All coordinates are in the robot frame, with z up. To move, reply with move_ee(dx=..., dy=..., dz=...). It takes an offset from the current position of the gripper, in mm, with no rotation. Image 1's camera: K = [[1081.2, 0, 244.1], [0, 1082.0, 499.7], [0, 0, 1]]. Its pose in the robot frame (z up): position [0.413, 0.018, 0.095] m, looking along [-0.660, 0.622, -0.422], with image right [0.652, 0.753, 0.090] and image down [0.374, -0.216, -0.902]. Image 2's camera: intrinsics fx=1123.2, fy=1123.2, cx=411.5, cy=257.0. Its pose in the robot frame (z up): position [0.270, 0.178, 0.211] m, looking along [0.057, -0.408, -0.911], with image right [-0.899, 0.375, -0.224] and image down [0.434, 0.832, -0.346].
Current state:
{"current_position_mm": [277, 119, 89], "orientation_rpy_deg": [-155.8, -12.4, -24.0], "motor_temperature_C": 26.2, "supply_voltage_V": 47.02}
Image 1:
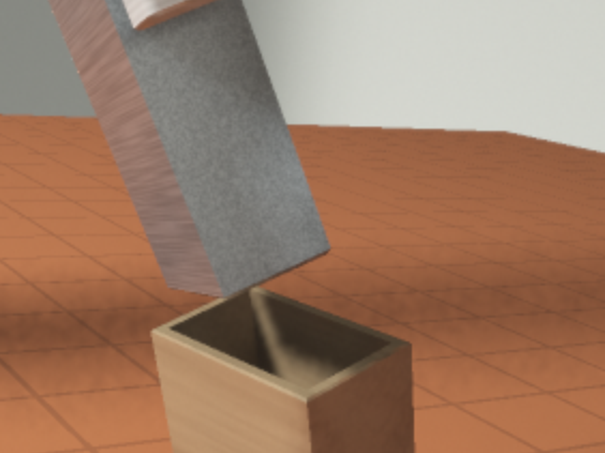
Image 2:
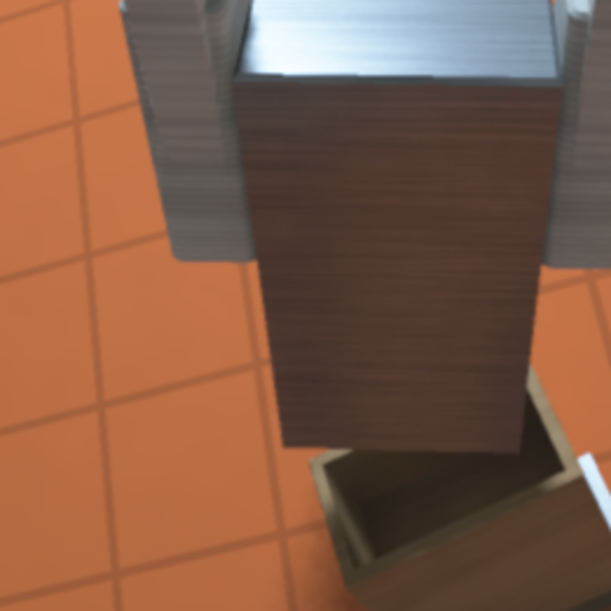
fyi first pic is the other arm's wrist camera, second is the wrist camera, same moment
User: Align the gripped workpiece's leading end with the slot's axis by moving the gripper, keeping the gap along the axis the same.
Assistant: move_ee(dx=0, dy=5, dz=1)
